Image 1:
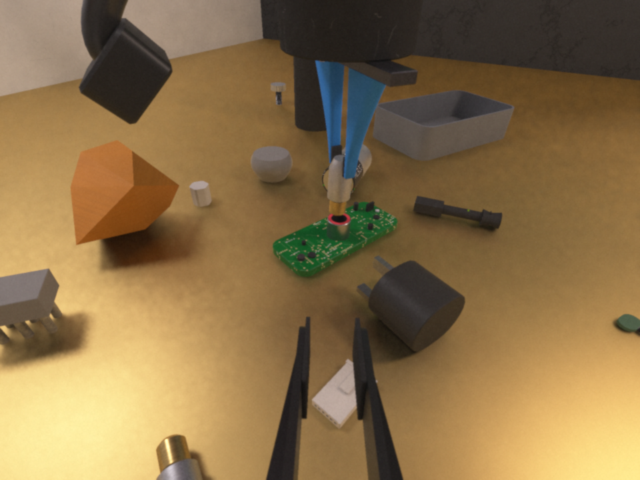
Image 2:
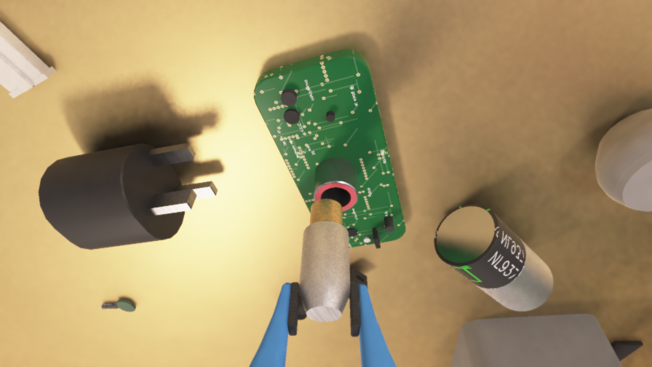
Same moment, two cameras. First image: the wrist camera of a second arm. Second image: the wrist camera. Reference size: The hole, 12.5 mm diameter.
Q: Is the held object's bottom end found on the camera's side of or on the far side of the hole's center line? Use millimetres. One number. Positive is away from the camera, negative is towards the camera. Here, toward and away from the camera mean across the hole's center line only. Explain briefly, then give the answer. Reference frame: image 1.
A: Image 1: tip at (337, 212), hole at (339, 218)
Image 2: tip at (326, 205), hole at (335, 198)
Let g be the gap along the axis, d the offset away from image 1's camera, and s the offset to the right in image 1
s ≈ -1.8 mm
In image 1 it looks 3.9 mm out along the axis: 0.83 g + 0.56 d = 3.9
In image 2 it looks -3.6 mm across the axis (right is positive): 0.88 d - 0.48 s = -3.6
Solving: g = 8.1 mm, d = -5.1 mm
Final answer: -5.1

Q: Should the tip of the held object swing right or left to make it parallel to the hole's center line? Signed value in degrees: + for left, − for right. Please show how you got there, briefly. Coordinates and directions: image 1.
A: Tip at (337, 212)
30 mm back along its center line: (340, 176)
If it were straight, that would be at (339, 176)
The difference has a component of 1.0 px right
At about 1.44 px/mm, that's 1.0 / 1.44 = 0.7 mm
Its tail end leans asin(0.7 / 30) = 1° that way, so its tip points left
Final answer: -1

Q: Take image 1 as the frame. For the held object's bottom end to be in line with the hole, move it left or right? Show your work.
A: Tip at (337, 212), hole at (339, 218)
Gap along the axis ≈ 8.1 mm
Pushed straight in, it lands at (336, 221)
Its miss has a component of 2.4 px left
Scale that way ≈ 1.3 px/mm
Offset = 2.4 / 1.3 = 1.8 mm
Final answer: right

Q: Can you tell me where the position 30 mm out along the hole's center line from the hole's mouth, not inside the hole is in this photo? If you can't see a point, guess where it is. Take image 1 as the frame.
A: (341, 183)

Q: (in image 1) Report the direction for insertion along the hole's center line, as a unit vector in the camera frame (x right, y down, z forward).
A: [-0.03, 0.79, 0.62]

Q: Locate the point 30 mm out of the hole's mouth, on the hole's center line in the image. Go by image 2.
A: (336, 259)

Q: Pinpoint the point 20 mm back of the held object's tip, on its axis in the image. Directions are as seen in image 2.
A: (325, 249)

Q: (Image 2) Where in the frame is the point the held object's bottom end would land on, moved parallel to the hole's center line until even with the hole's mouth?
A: (326, 191)

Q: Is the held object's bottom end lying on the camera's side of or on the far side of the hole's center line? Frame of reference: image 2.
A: camera's side

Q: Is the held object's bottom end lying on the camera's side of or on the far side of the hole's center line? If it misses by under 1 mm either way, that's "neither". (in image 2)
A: camera's side
